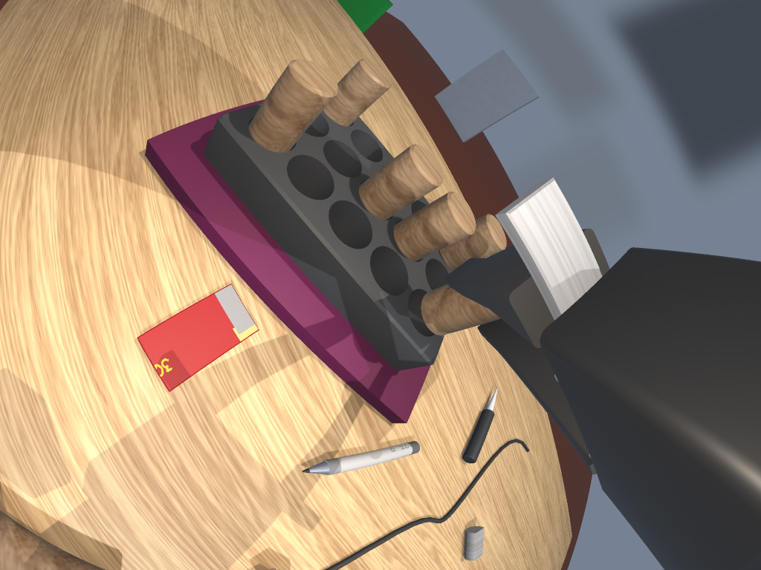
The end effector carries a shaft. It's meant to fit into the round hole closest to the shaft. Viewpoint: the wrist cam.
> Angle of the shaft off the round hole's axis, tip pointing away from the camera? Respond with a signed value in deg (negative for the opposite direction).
+7

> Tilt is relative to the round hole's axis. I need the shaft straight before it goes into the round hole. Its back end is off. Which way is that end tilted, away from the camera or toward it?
Toward the camera.

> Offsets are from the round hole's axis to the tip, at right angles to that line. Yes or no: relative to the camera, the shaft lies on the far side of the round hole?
Yes

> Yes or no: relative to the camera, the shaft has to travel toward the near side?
Yes

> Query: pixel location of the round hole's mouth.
(424, 312)

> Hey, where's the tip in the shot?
(436, 313)

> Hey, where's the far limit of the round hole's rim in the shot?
(437, 308)

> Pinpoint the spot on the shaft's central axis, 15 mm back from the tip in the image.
(452, 307)

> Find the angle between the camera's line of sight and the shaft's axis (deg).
49

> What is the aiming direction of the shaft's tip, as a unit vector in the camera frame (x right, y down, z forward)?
[-0.58, 0.31, 0.75]

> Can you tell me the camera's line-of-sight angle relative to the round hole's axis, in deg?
54

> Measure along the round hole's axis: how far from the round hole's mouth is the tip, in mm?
4 mm

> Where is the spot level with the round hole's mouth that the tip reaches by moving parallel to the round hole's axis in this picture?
(431, 315)
